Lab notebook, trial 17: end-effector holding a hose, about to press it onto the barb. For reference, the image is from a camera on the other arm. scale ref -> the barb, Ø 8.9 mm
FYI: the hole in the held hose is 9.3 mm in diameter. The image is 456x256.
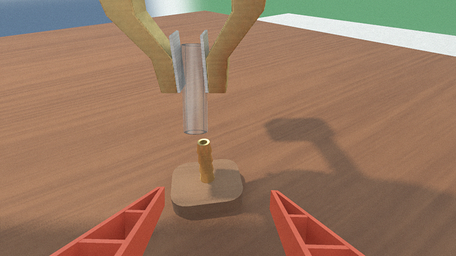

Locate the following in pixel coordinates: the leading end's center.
(195, 132)

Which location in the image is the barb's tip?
(203, 142)

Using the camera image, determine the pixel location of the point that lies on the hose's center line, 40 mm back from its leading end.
(194, 58)

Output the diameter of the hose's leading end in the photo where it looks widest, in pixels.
24 px

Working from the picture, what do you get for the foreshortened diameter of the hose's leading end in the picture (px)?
5 px

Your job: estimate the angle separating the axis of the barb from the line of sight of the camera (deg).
56°

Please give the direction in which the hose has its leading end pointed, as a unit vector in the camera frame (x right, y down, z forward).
[0.00, 0.98, 0.20]

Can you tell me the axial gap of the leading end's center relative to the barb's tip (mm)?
6.0 mm

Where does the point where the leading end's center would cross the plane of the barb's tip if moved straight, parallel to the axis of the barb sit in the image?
(196, 140)

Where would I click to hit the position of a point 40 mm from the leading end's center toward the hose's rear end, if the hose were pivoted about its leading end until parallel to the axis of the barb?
(186, 61)

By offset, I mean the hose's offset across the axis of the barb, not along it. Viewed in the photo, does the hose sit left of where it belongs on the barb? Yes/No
Yes

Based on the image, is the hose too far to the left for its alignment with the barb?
Yes

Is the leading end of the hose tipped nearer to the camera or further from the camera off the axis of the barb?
nearer

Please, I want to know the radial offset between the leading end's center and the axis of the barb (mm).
4.1 mm
